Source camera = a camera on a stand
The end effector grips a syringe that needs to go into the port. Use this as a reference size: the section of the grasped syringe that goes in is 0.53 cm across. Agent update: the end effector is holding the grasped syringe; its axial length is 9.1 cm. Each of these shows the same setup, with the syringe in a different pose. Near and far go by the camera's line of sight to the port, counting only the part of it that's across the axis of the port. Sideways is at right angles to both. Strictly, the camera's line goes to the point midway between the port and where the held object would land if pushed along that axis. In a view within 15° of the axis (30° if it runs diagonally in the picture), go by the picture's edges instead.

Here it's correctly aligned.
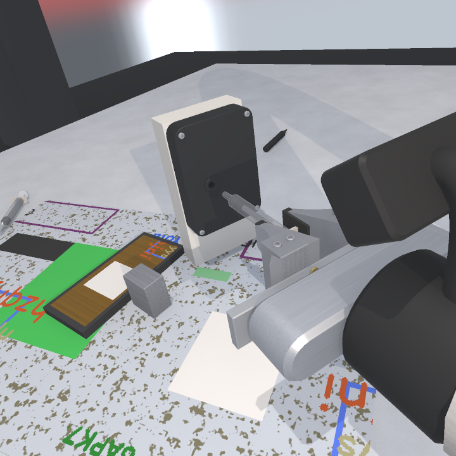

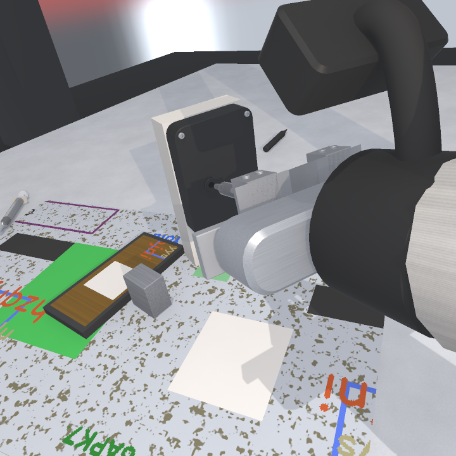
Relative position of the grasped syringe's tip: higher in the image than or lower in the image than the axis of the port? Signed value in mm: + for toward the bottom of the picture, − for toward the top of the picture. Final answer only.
-1.3

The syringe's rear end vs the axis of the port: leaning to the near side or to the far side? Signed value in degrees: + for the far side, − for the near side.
-12

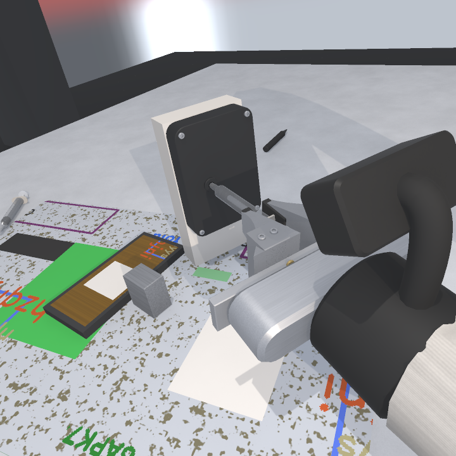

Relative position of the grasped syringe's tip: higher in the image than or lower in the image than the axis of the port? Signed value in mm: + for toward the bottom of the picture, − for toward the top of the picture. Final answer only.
0.1

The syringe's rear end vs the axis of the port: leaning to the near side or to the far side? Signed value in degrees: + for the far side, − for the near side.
0

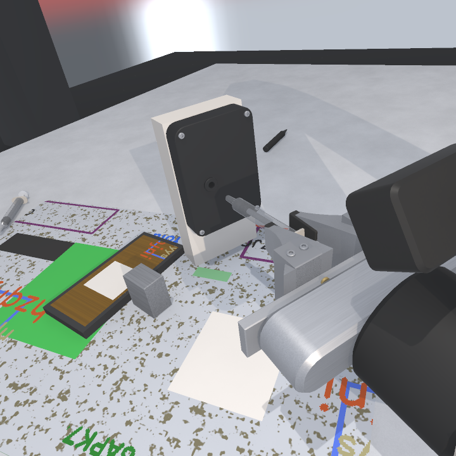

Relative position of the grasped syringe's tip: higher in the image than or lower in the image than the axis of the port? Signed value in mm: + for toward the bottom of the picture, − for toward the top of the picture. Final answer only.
1.0

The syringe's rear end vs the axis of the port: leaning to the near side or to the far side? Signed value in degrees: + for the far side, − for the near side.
0

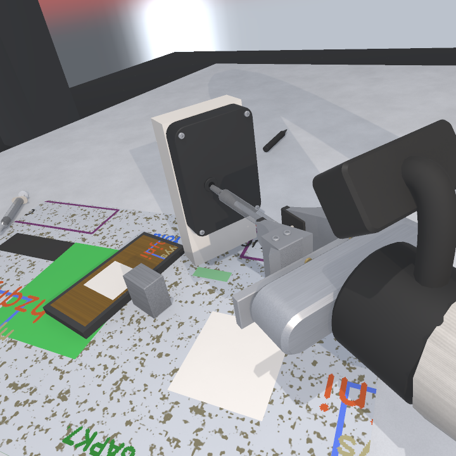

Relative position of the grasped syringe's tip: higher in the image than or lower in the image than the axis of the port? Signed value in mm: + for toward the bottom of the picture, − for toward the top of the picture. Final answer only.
1.2

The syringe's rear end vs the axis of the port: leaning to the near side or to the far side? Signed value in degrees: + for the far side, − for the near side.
17

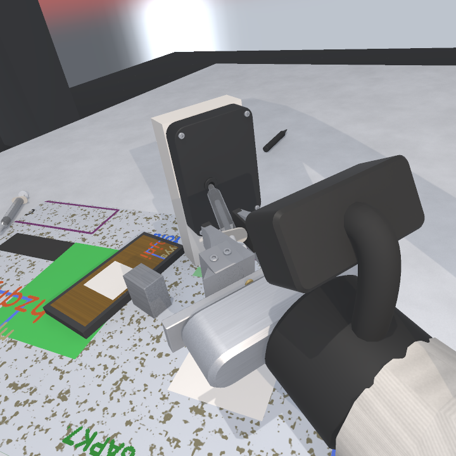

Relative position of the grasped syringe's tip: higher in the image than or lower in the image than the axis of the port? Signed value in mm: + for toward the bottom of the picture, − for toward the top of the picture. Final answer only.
1.3

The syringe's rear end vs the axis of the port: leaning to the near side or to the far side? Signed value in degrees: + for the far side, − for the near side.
-13

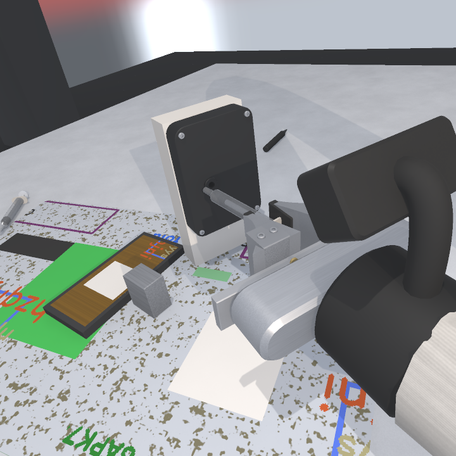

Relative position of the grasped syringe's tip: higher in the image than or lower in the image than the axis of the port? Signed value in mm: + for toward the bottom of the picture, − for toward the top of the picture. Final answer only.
5.9

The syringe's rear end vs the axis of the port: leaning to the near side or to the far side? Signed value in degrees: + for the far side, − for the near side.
6

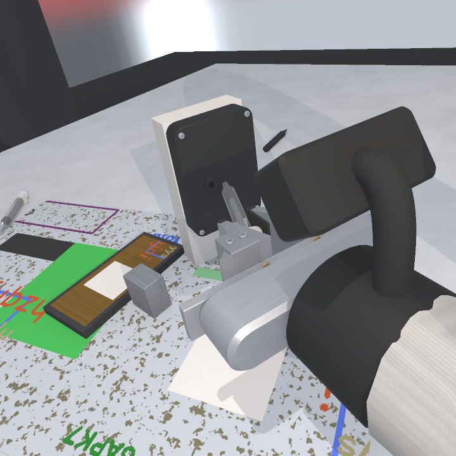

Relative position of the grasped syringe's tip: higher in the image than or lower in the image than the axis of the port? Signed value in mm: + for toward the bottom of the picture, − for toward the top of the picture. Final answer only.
-6.6

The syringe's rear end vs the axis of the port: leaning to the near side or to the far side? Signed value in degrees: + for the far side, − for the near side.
-14
